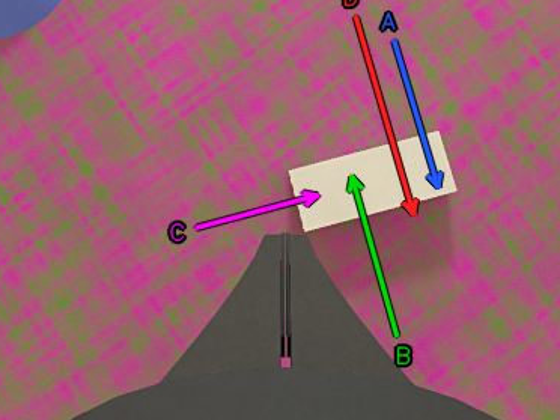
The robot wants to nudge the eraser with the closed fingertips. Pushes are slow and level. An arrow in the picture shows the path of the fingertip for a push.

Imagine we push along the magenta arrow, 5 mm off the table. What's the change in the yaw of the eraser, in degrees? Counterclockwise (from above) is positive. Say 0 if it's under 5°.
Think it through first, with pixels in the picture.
The push goes from [197, 227] to [316, 195].
In the picture, it goes mostly right.
The center of mass is at [370, 181].
The push's line passes through the center of mass.
Pushing right, through the center of mass, slides it with almost no turn.
Answer: 0
